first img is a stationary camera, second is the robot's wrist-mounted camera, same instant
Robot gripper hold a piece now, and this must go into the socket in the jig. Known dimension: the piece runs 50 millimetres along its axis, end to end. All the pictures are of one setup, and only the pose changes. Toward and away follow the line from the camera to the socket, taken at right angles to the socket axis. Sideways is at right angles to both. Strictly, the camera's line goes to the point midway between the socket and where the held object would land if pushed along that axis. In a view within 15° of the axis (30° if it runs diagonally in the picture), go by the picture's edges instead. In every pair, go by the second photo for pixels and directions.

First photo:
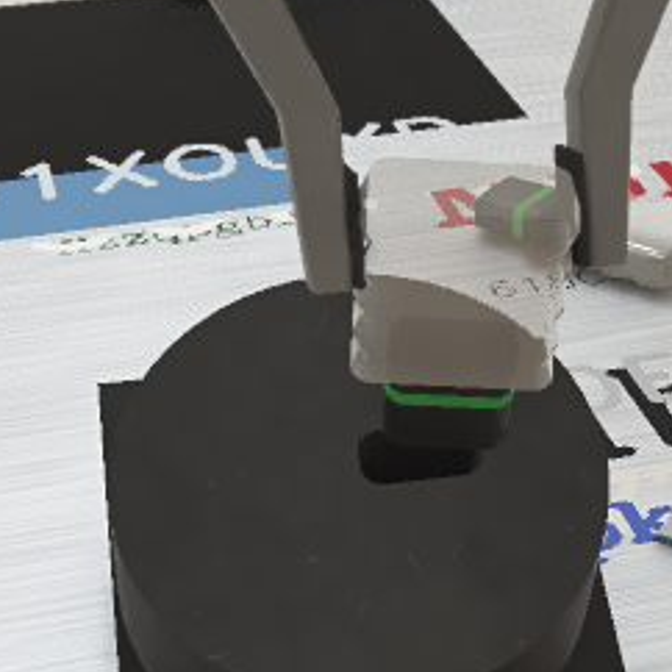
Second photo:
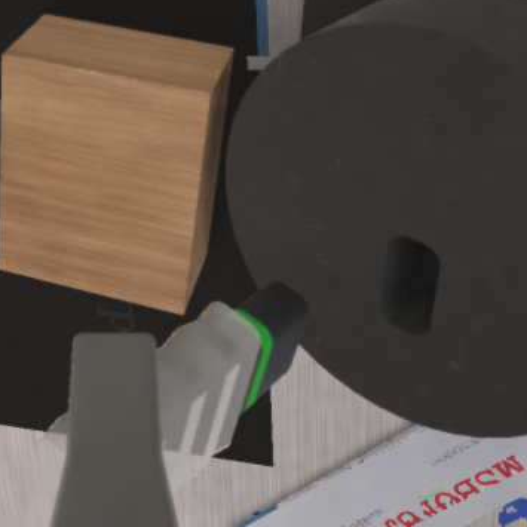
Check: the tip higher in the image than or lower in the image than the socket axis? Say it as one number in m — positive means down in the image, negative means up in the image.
-0.0086
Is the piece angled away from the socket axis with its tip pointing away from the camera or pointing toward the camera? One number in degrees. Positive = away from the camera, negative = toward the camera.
0
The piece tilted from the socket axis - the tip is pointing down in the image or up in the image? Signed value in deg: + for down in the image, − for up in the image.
0
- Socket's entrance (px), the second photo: (408, 286)

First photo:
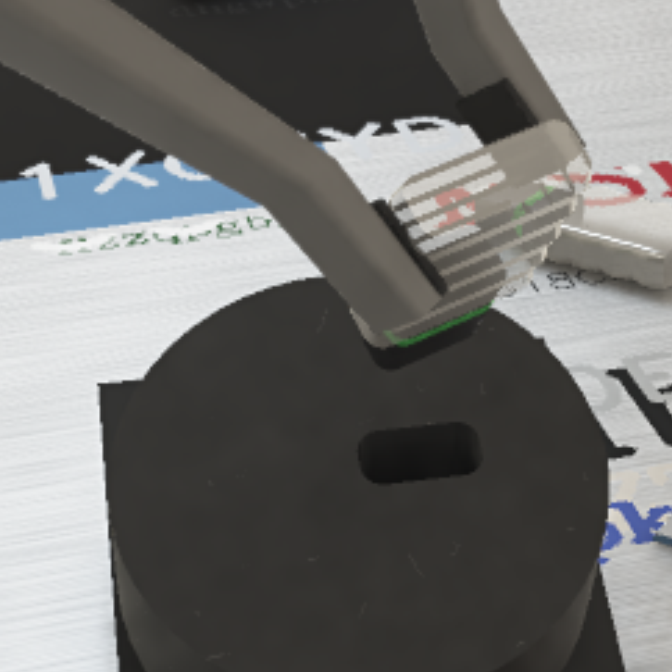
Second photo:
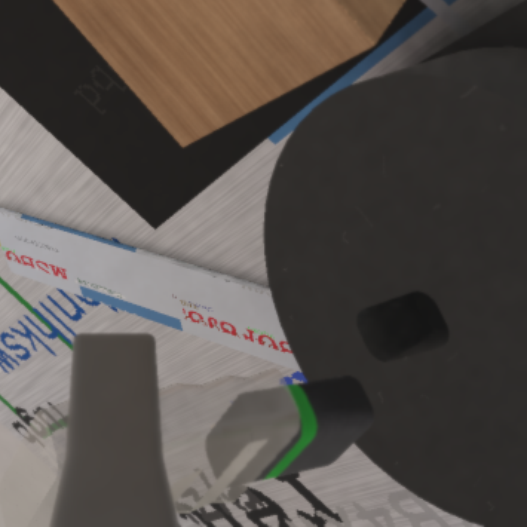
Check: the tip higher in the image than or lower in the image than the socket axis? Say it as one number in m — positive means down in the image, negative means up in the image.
0.0073
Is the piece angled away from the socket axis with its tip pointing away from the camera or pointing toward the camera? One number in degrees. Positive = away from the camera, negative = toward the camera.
-3
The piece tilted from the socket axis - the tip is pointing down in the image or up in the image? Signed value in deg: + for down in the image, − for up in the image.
15
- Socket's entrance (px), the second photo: (400, 327)

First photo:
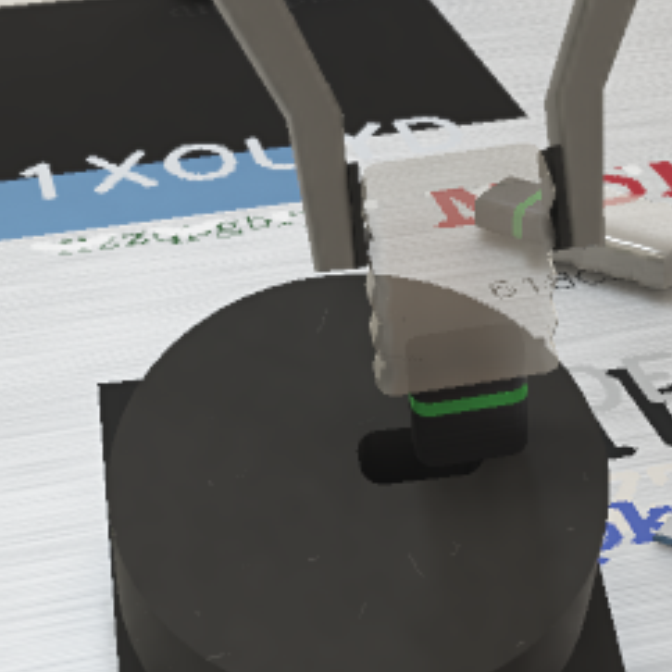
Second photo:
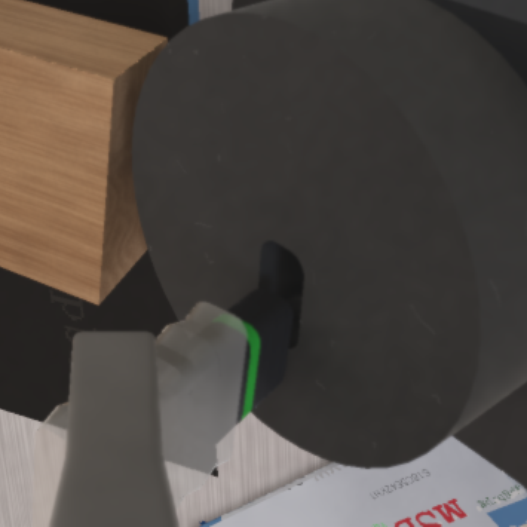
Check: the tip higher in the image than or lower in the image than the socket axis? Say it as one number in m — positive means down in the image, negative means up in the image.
0.0047
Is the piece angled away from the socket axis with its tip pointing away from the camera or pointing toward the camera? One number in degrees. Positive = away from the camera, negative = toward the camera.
12
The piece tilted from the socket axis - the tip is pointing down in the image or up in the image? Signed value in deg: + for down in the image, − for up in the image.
-8
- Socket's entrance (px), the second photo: (279, 295)

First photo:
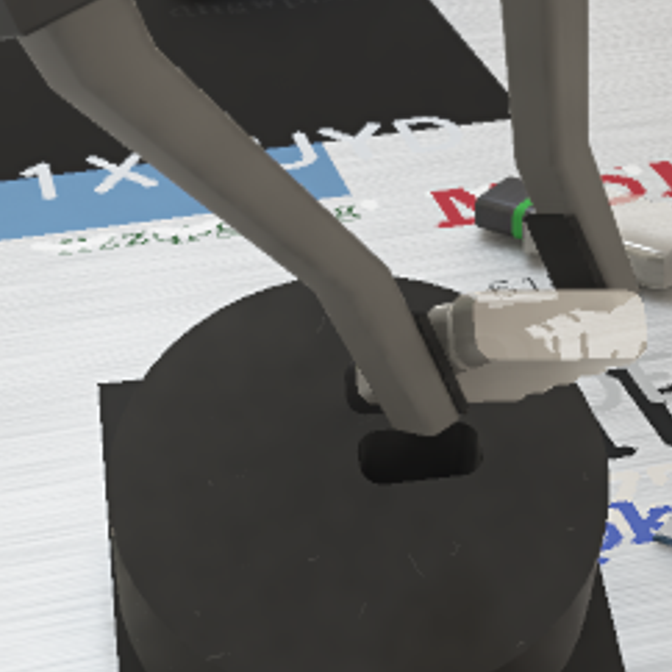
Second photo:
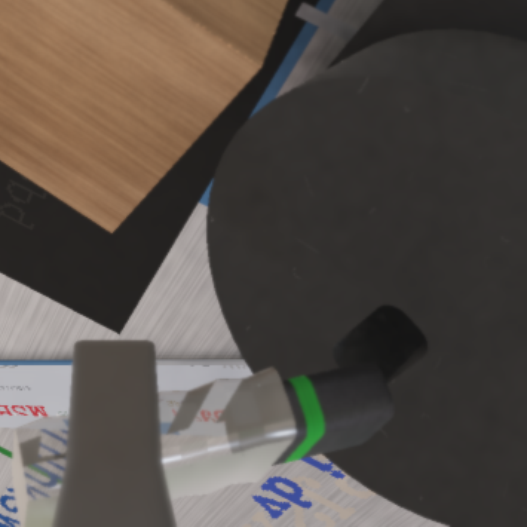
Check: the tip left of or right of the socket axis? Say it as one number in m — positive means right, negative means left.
0.0042
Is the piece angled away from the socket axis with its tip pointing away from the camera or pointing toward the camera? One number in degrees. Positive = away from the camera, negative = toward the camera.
-17
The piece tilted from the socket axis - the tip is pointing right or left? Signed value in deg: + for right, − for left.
28
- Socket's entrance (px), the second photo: (378, 349)
